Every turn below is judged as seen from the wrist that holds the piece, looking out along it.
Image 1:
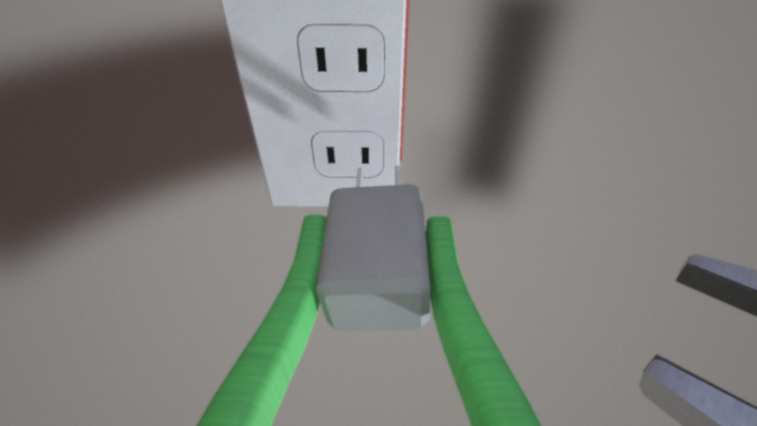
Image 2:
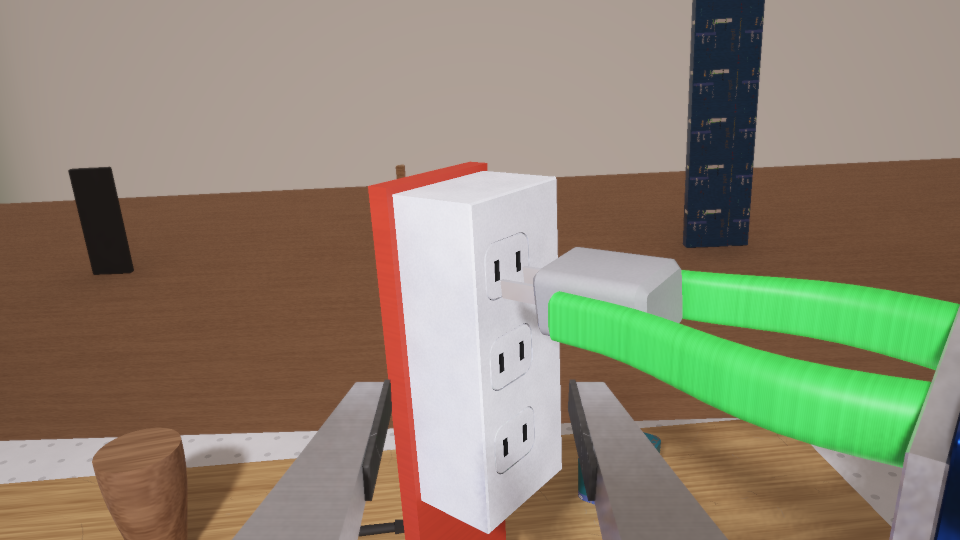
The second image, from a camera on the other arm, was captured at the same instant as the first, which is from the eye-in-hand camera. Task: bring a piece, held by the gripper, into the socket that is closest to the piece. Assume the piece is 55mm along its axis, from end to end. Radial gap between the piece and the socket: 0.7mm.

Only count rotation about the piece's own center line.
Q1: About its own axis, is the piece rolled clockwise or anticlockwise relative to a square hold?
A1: Anticlockwise
